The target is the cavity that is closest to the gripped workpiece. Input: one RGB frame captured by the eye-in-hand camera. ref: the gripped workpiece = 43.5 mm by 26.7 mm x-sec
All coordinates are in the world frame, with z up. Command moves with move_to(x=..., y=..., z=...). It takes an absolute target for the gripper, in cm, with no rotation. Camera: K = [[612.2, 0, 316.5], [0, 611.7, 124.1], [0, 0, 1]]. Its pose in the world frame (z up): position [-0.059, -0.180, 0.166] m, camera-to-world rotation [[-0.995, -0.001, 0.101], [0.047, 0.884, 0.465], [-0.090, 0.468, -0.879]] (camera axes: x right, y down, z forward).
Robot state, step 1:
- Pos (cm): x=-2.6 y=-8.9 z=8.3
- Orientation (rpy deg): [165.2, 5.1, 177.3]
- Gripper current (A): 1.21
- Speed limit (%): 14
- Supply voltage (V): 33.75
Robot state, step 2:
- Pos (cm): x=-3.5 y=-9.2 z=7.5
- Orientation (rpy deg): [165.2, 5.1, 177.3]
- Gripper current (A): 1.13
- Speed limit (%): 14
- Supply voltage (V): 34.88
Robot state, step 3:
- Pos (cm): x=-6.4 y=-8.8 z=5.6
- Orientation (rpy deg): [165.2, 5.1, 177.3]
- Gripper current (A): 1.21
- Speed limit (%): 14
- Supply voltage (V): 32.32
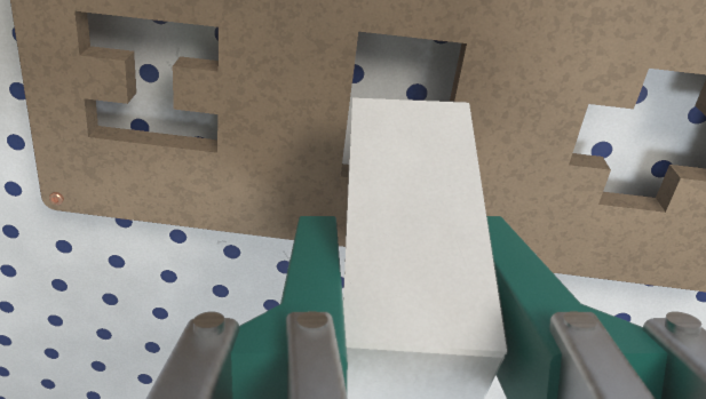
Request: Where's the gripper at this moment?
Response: x=-6.4 y=-8.8 z=5.6
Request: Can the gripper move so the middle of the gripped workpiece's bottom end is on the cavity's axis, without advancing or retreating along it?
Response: move_to(x=-6.4, y=-9.4, z=5.6)
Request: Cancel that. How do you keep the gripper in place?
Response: move_to(x=-6.4, y=-8.8, z=5.6)
